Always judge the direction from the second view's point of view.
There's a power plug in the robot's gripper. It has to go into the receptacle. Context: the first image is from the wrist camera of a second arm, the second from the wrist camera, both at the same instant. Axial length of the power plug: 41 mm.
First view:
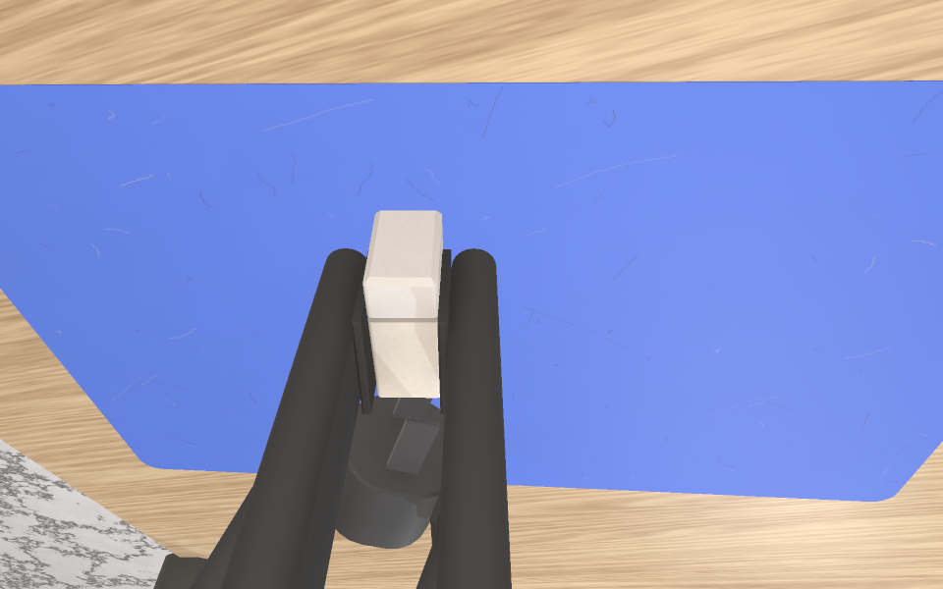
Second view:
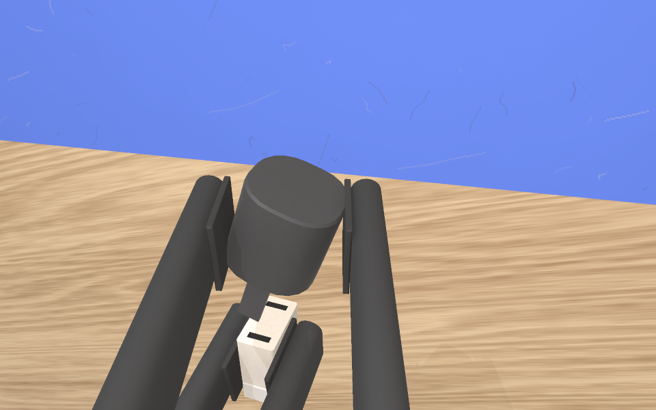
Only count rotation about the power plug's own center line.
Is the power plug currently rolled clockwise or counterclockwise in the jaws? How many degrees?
Clockwise, 16.5°
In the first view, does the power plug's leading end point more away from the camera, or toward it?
Toward
